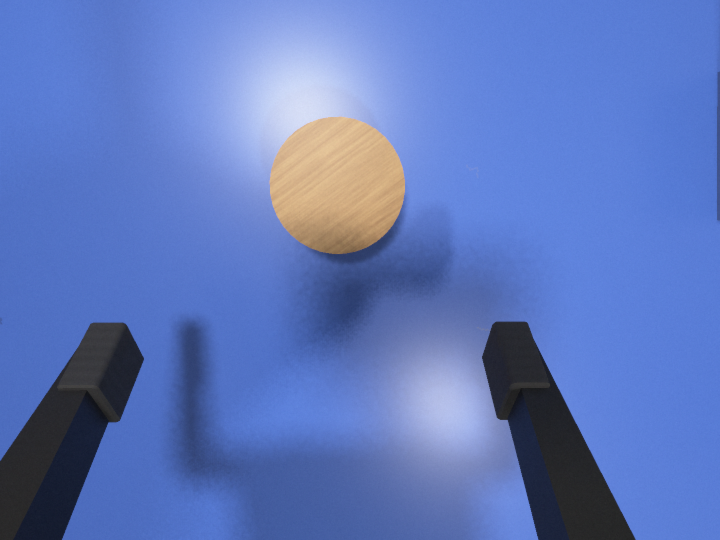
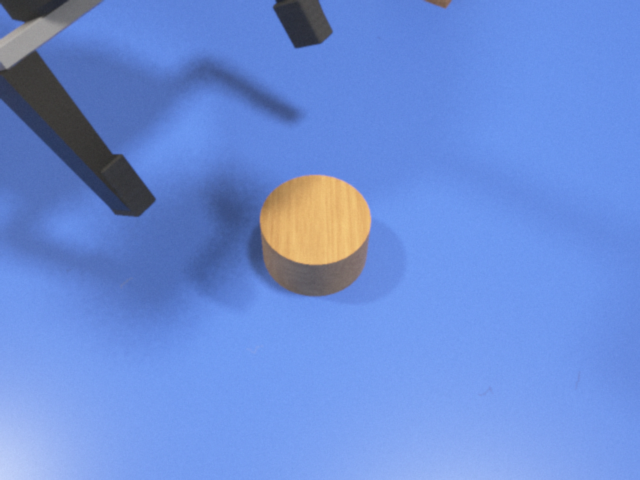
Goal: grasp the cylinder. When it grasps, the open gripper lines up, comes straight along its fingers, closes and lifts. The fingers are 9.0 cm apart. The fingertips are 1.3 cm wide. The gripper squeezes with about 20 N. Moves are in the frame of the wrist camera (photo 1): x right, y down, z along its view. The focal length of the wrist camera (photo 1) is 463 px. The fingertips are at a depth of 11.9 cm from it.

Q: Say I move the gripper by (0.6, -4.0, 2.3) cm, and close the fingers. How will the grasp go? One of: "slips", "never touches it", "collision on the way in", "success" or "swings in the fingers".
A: success
